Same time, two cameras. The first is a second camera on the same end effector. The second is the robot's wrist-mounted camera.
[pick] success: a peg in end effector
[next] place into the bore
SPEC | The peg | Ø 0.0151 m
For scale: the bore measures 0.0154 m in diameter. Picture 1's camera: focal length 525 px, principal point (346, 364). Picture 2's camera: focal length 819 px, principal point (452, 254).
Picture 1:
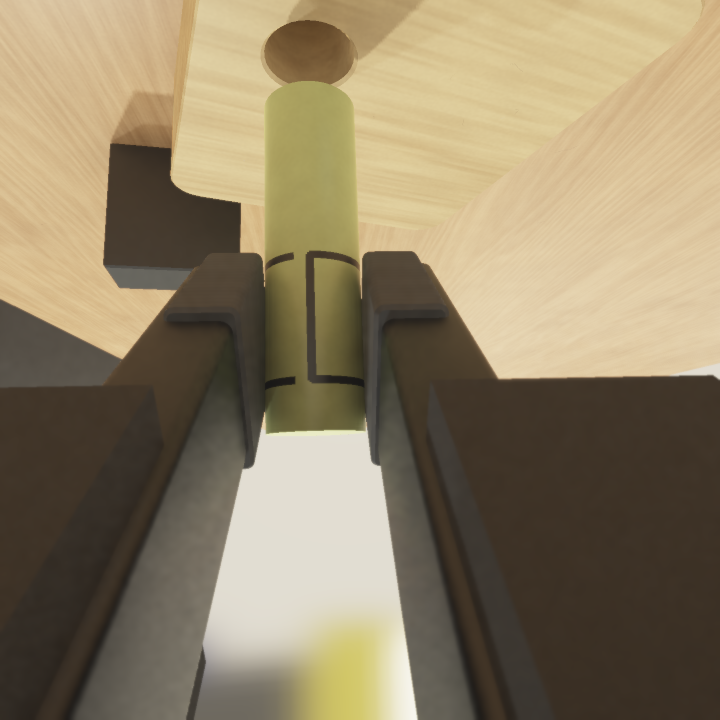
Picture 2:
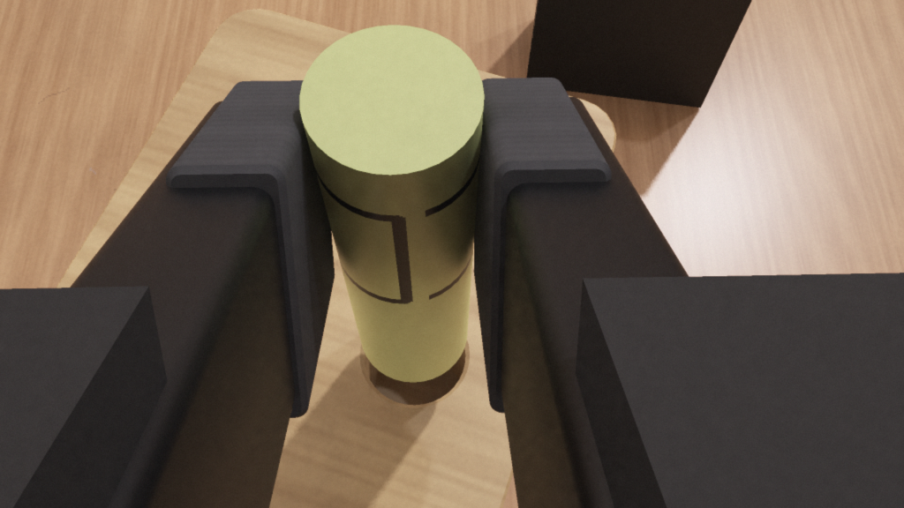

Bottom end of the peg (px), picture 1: (309, 112)
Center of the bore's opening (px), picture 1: (309, 59)
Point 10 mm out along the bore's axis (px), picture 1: (310, 112)
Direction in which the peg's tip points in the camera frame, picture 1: [-0.03, -0.98, 0.18]
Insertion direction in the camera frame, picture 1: [-0.03, -0.98, 0.18]
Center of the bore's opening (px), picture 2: (414, 354)
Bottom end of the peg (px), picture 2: (413, 330)
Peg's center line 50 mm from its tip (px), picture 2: (394, 120)
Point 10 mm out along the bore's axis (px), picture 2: (412, 330)
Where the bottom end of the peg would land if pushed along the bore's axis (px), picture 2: (415, 354)
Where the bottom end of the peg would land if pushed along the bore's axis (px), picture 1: (308, 59)

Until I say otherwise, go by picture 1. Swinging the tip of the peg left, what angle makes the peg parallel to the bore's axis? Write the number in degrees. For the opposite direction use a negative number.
0

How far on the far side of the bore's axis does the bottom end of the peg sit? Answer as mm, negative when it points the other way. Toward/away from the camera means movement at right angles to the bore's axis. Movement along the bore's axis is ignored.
0.0

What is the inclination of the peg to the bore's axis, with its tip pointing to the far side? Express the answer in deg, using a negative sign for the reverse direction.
0

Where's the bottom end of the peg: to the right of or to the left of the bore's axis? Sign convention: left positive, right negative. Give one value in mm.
0.1
